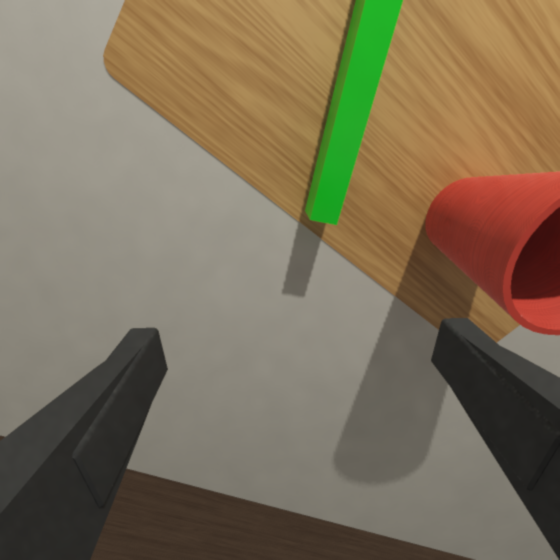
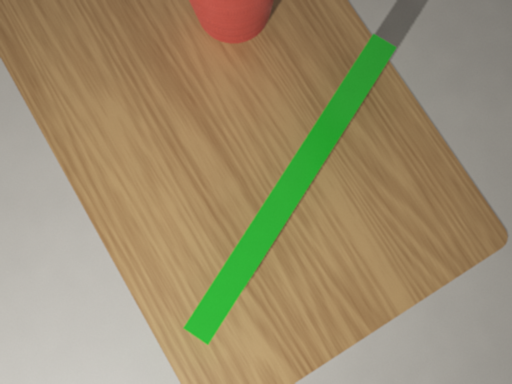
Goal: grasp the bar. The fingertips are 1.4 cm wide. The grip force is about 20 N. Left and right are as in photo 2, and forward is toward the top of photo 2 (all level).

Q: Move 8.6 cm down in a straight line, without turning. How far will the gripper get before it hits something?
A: All the way
